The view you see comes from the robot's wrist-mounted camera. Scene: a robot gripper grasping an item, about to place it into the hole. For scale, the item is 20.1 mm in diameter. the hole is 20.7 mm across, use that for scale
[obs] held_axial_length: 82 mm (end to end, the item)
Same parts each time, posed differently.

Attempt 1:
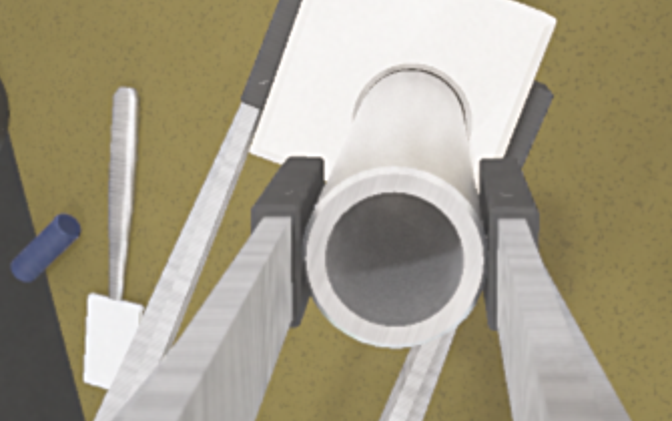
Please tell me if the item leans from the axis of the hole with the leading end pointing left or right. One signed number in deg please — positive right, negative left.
0
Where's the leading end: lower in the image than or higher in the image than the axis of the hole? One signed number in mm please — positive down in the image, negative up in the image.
0.0
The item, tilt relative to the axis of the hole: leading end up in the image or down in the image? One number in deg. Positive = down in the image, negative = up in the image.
0
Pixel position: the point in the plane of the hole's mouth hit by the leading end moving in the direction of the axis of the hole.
(410, 122)
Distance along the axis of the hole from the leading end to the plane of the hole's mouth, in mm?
Hard to tell when looking along the axis: roughly 0 to 3 mm. A look from the side would help.

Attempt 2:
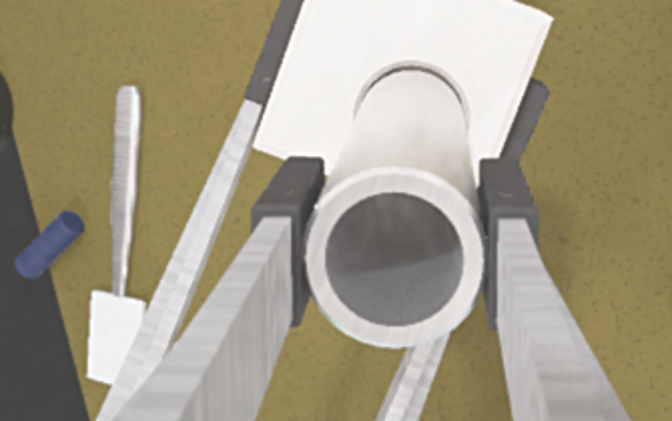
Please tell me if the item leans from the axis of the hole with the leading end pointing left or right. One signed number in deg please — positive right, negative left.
0
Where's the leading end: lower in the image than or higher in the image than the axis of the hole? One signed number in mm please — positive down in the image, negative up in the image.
0.0
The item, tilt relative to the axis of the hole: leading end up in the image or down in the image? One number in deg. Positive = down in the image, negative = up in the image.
0
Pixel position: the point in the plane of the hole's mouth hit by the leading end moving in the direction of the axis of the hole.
(411, 118)
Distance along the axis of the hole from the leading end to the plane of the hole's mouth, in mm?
Hard to tell when looking along the axis: roughly 0 to 8 mm. A look from the side would help.

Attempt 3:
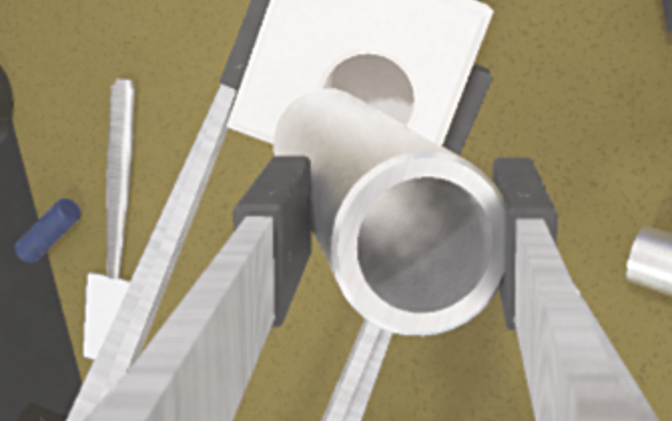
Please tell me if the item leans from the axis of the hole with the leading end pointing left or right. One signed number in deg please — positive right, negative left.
-14
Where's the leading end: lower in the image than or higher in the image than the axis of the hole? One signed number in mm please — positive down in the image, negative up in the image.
3.2
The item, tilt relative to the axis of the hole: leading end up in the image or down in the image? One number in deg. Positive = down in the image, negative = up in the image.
3
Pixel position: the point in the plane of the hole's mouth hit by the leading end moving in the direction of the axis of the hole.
(341, 114)
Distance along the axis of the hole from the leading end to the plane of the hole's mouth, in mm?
Hard to tell when looking along the axis: roughly 11 to 33 mm. A look from the side would help.

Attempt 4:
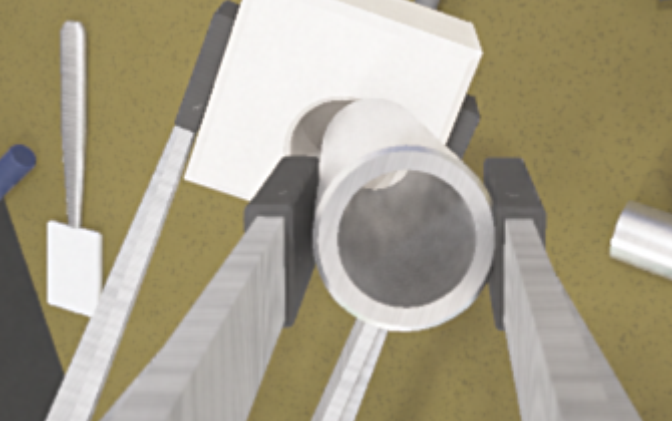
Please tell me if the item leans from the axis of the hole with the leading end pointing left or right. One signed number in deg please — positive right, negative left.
-2
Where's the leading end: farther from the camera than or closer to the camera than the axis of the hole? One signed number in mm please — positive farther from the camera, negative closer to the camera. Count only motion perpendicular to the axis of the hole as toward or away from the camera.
-2.7
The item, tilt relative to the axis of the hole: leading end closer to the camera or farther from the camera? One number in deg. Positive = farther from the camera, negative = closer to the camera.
14
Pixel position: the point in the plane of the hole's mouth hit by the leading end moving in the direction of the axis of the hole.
(375, 142)
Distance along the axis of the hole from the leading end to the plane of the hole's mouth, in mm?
4.5 mm
